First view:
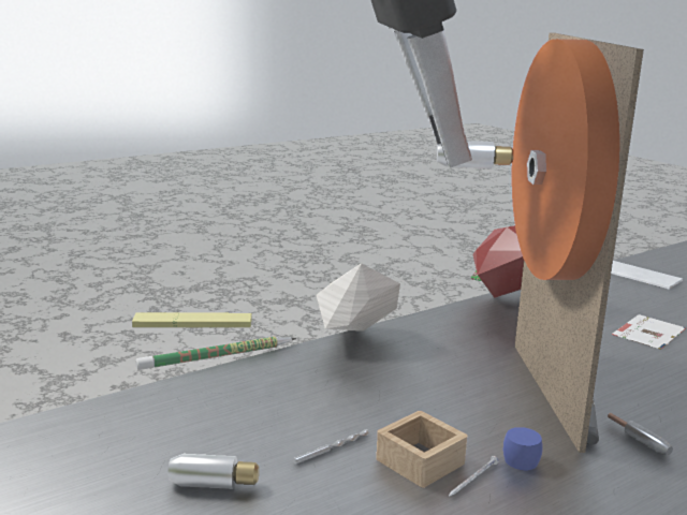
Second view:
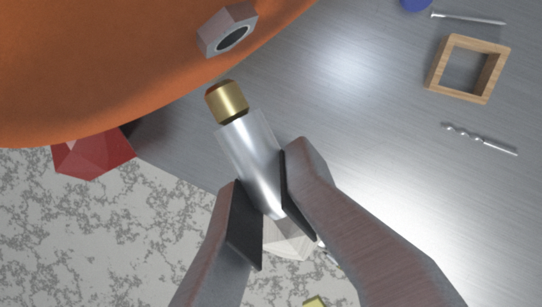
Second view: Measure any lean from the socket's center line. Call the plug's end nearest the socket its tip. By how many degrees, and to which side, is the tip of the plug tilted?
6.4° to the right
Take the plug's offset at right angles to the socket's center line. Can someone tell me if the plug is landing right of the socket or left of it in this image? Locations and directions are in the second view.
It's landing left of it.
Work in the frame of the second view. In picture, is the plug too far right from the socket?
No
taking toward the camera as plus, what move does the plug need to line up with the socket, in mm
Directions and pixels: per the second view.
-1.3 mm
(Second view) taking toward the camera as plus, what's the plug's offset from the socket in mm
+1.3 mm
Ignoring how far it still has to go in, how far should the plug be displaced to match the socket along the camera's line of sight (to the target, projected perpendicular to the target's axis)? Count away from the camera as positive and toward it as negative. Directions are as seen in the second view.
+1.3 mm
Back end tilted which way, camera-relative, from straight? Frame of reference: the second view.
Away from the camera.
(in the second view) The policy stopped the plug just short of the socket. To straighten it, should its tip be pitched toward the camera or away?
Its tip should be pitched away from the camera.
